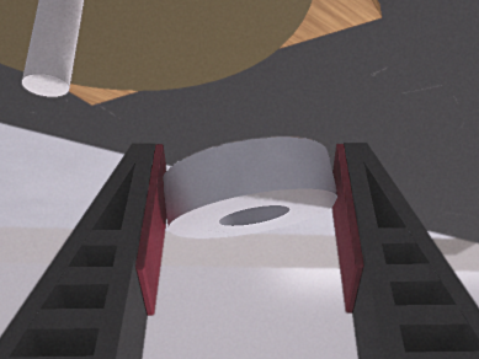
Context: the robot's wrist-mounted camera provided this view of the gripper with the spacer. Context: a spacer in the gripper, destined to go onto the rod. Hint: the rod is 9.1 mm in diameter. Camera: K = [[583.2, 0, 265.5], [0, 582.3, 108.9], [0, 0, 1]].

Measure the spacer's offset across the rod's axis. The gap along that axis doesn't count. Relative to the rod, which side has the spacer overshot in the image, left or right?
Right
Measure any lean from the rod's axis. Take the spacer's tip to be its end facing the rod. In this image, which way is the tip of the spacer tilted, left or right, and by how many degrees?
Left, 10 degrees
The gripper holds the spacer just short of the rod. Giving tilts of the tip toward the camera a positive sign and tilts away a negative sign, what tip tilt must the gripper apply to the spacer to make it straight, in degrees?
-2°
